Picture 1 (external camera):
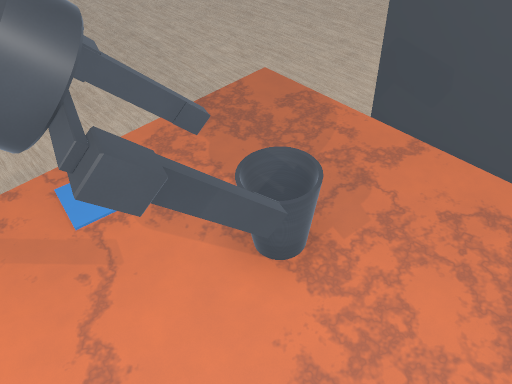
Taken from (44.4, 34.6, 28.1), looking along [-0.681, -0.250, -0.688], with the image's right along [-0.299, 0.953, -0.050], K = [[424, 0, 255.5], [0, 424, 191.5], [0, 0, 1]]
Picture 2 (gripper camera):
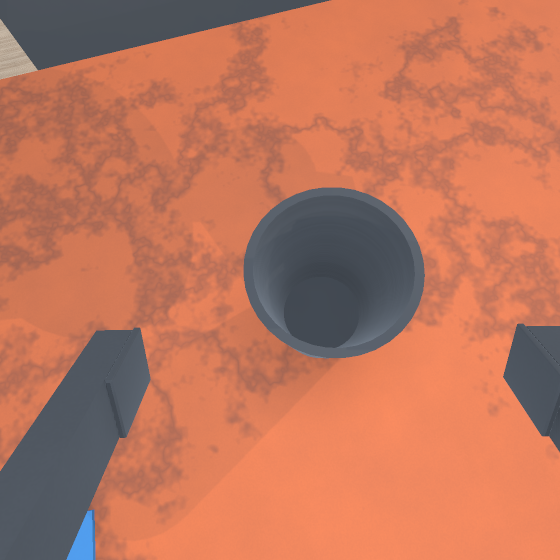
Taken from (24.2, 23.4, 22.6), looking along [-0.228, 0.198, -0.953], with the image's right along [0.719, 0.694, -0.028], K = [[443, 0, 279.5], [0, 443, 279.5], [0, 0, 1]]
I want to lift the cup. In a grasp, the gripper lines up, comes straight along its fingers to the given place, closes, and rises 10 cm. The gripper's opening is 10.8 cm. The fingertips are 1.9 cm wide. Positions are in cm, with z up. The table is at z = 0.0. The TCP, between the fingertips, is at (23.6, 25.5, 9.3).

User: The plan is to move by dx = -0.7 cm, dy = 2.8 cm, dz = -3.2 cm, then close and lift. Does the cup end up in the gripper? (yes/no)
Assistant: yes

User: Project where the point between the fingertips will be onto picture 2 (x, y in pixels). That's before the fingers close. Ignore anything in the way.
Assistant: (355, 298)
